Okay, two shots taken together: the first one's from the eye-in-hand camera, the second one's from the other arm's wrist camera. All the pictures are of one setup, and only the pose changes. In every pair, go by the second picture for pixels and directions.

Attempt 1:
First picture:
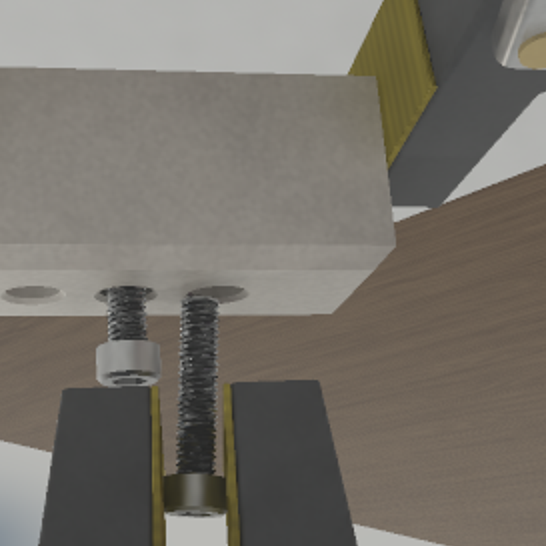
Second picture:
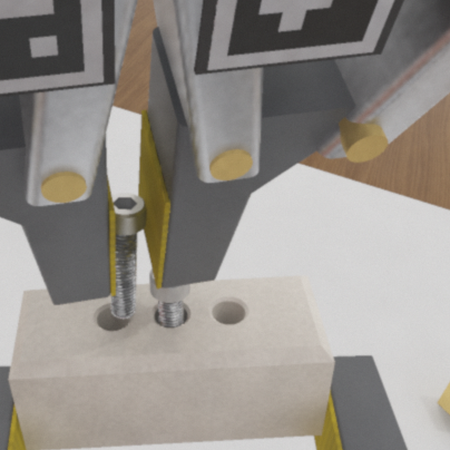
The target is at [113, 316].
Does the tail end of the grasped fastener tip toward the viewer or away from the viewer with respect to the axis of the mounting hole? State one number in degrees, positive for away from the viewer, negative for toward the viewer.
1
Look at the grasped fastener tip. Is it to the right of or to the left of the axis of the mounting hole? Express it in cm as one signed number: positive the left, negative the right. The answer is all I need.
-0.2
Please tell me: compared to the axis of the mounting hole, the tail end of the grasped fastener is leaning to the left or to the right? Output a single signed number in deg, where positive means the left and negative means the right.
-5
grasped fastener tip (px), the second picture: [123, 310]
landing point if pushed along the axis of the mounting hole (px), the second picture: [123, 312]
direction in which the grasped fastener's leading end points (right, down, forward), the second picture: [-0.04, 0.80, 0.60]

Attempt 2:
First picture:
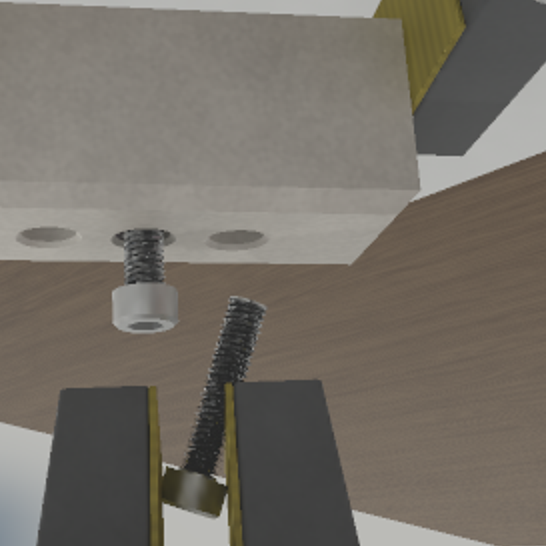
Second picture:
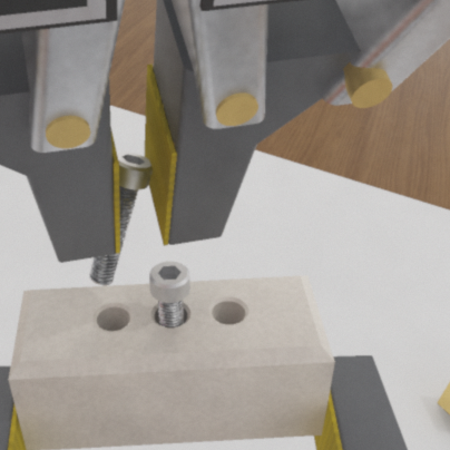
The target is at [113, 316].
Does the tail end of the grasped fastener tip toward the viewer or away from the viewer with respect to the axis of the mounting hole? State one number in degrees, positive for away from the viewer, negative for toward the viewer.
9
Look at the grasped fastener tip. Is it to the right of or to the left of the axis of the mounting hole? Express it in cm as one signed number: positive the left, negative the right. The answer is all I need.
0.1
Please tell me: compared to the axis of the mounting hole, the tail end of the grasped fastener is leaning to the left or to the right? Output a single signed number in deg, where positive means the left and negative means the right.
-19
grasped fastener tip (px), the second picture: [100, 279]
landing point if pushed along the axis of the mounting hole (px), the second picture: [103, 303]
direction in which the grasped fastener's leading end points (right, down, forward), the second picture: [-0.27, 0.86, 0.44]

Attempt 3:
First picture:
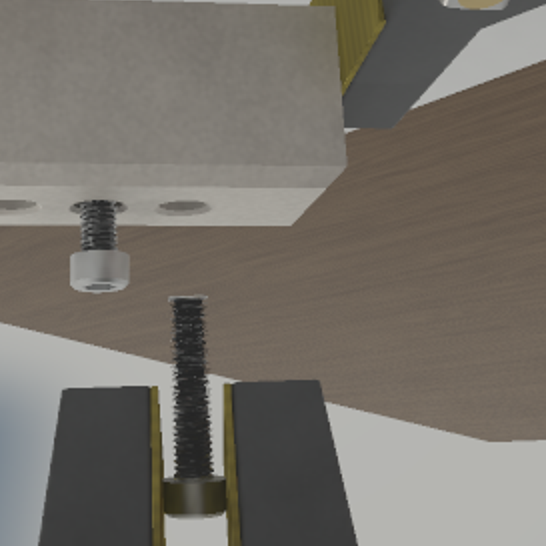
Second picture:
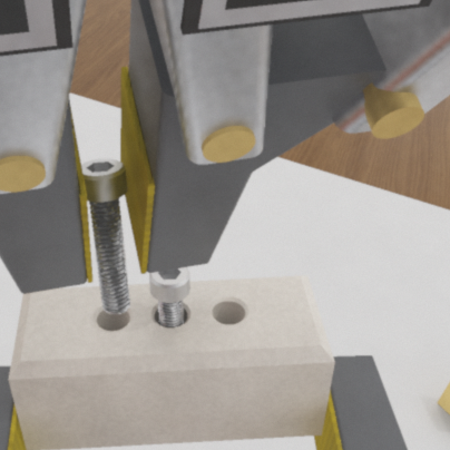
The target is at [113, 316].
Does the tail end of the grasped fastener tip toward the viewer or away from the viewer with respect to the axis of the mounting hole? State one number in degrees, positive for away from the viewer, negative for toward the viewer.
10
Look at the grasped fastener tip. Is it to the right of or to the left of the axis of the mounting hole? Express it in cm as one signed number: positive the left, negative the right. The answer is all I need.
-0.1
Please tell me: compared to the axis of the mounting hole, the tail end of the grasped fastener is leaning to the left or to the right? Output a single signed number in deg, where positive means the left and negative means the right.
1
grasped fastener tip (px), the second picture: [116, 306]
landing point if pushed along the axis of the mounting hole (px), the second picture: [122, 362]
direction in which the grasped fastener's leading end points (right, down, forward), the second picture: [0.07, 0.88, 0.47]

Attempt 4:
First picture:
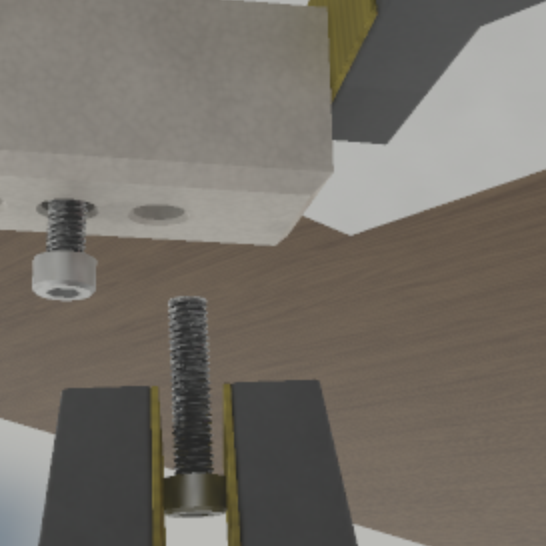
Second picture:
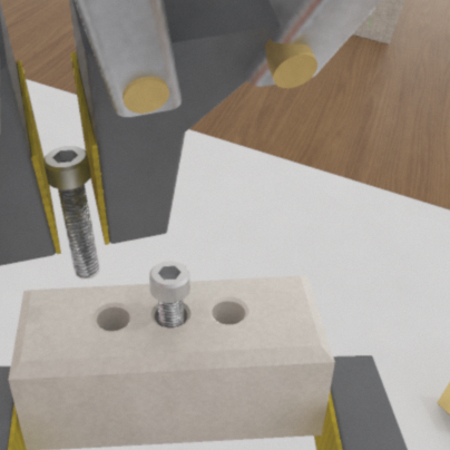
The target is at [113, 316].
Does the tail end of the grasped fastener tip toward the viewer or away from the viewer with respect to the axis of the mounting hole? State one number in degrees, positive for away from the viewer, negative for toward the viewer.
0
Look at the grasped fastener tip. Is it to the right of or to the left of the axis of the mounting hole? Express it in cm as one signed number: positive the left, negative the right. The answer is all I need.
0.3
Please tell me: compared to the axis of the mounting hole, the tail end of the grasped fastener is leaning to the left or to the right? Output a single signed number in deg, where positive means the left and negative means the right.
3
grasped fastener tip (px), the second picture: [87, 271]
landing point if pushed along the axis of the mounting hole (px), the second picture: [92, 309]
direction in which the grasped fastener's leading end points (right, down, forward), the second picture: [0.08, 0.78, 0.62]

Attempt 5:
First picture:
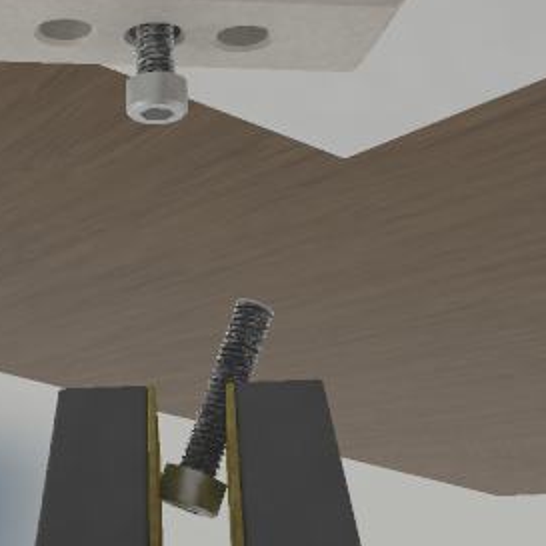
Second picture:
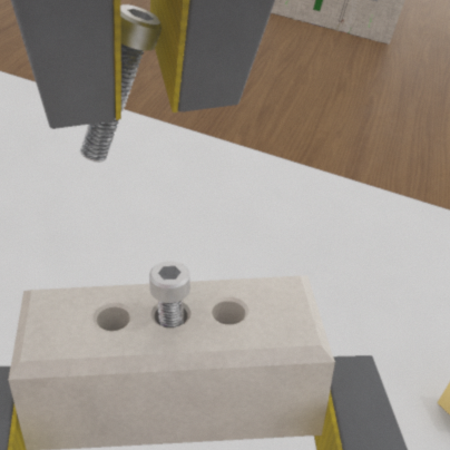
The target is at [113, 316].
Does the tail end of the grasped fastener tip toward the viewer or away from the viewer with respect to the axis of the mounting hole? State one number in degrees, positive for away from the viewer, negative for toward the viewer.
1
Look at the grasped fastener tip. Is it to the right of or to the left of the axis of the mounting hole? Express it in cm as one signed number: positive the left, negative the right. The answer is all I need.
0.0
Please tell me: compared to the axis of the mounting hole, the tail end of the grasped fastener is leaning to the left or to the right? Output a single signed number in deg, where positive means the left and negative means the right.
-22
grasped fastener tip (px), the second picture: [92, 155]
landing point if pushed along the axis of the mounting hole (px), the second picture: [108, 296]
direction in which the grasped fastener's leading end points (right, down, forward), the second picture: [-0.34, 0.78, 0.52]

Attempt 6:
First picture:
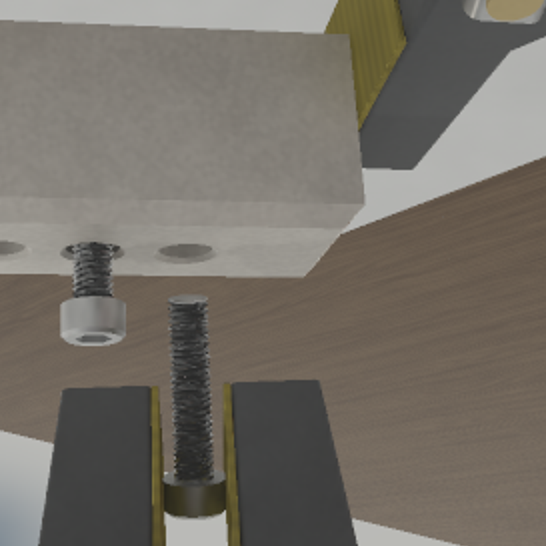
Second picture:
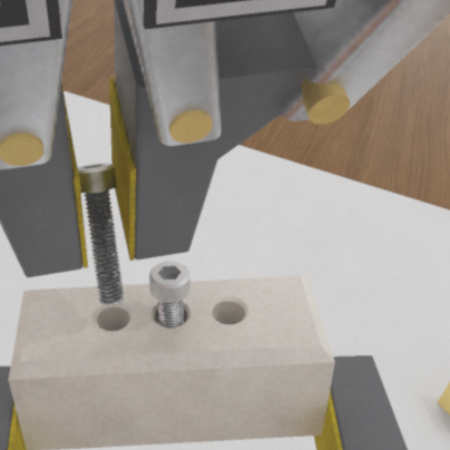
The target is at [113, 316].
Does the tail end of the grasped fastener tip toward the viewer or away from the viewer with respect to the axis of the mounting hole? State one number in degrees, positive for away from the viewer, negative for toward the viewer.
24
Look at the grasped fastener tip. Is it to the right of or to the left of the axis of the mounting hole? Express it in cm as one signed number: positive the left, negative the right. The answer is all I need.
0.0
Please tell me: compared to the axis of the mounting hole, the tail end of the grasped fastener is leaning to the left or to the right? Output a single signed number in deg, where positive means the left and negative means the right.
2
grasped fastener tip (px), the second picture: [112, 300]
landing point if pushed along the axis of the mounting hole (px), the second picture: [114, 323]
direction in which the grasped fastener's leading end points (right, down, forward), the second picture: [0.12, 0.96, 0.24]
